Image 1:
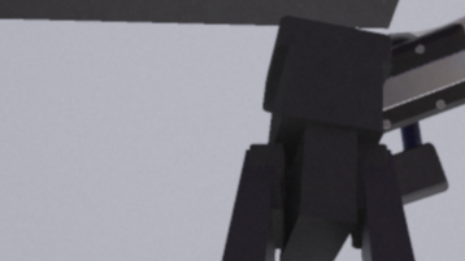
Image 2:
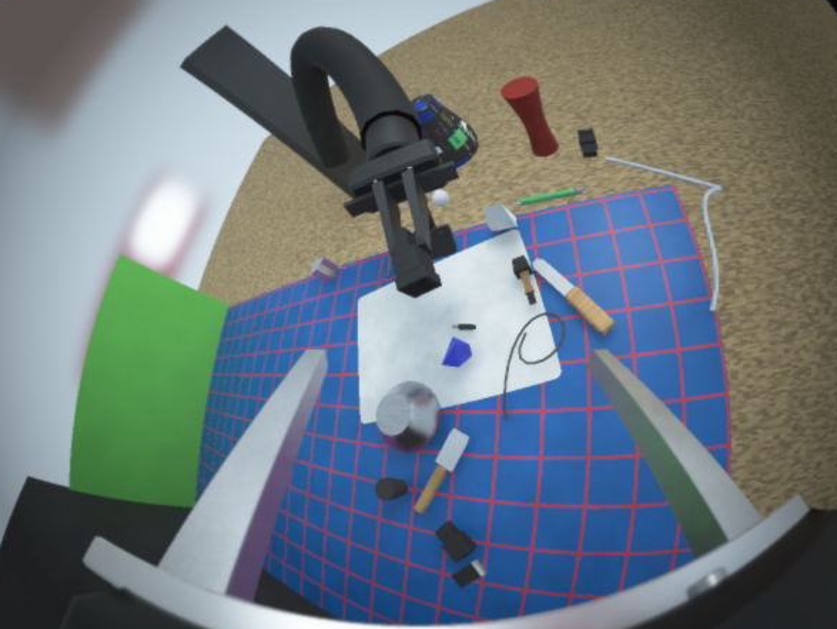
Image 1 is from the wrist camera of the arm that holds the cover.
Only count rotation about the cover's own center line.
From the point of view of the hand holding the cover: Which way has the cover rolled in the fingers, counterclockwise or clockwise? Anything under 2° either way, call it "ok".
clockwise
